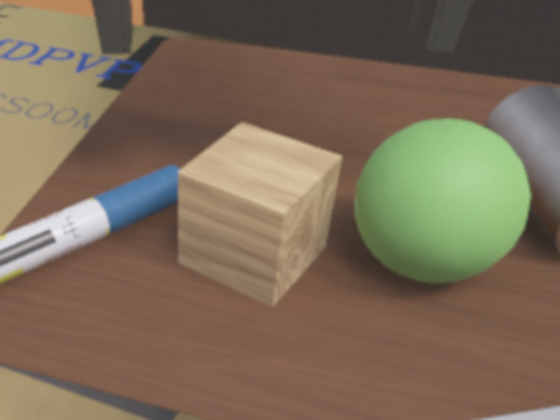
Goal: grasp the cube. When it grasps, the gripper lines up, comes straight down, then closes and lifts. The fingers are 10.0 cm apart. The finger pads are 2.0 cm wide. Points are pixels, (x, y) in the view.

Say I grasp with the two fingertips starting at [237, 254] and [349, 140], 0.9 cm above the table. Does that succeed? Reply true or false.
false
